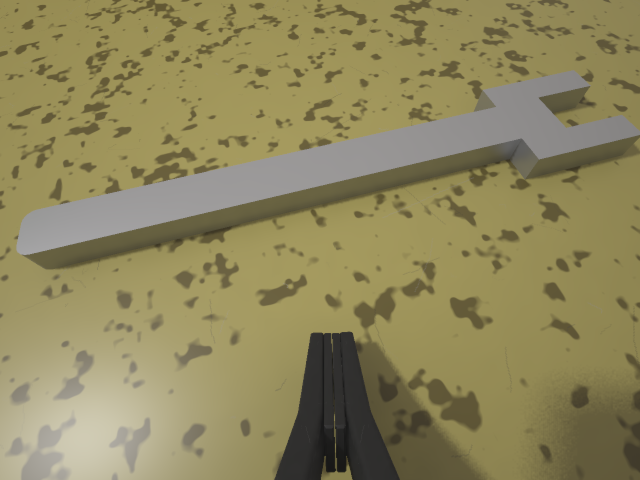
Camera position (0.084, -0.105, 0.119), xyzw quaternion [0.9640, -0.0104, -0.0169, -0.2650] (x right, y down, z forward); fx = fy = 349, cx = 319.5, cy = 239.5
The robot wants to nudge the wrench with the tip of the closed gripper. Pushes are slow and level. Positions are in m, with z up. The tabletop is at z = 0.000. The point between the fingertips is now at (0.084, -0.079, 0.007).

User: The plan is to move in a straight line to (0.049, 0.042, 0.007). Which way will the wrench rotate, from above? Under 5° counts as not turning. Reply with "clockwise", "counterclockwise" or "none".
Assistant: clockwise

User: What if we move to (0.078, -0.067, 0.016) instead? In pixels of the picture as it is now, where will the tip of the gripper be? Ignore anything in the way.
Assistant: (311, 305)
